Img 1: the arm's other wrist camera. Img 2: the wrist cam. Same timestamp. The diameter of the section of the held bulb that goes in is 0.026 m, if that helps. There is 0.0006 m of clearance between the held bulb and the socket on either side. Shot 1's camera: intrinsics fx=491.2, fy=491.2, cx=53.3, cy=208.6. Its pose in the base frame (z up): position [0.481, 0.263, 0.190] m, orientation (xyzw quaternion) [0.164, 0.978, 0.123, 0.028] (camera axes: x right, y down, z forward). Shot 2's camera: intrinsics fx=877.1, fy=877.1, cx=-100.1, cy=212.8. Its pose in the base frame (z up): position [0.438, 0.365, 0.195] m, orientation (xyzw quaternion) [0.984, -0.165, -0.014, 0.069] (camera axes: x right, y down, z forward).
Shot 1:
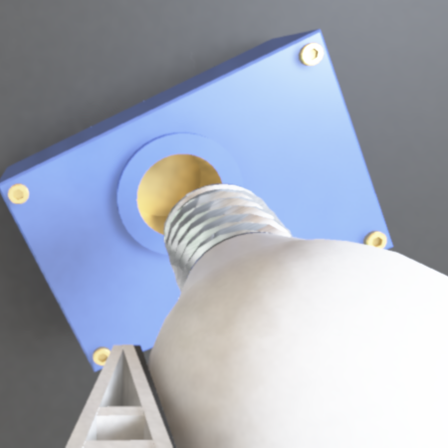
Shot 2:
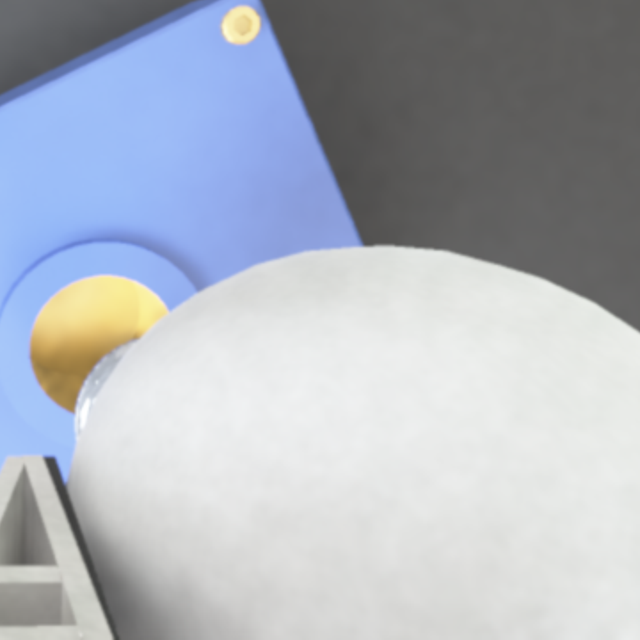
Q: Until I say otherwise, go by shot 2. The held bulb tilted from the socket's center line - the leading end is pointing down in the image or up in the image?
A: down
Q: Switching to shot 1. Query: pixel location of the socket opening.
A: [180, 196]
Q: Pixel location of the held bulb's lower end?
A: [214, 229]
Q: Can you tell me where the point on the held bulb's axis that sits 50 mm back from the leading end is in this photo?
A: [303, 382]
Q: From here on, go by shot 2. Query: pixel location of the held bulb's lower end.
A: [160, 423]
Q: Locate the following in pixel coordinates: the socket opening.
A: [103, 348]
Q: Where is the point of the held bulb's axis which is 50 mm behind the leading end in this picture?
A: [340, 536]
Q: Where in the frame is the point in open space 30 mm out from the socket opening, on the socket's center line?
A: [148, 407]
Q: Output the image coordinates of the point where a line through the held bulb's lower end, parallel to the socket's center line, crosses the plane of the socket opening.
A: [103, 348]
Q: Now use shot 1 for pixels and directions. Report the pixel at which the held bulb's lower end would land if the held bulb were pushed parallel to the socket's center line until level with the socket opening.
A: [180, 196]
